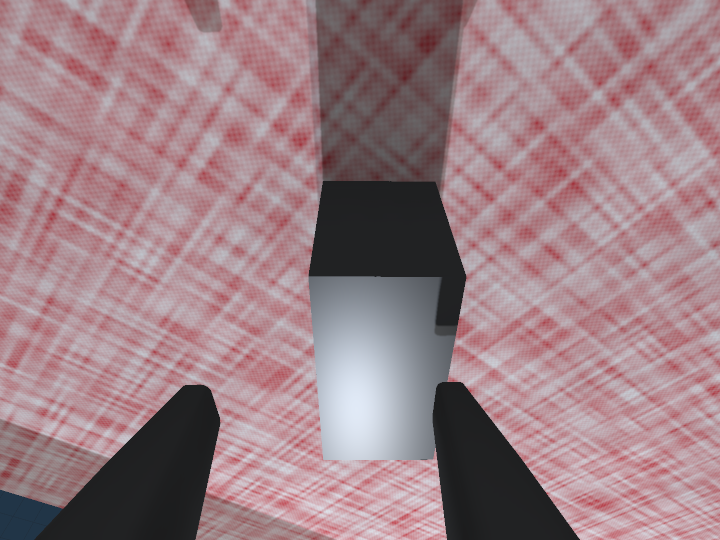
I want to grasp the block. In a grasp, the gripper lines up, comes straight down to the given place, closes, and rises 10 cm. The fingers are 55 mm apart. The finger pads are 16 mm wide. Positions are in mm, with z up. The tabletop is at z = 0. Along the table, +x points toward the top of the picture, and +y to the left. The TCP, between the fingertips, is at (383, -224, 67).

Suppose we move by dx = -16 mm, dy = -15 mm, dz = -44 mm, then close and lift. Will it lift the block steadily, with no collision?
Yes
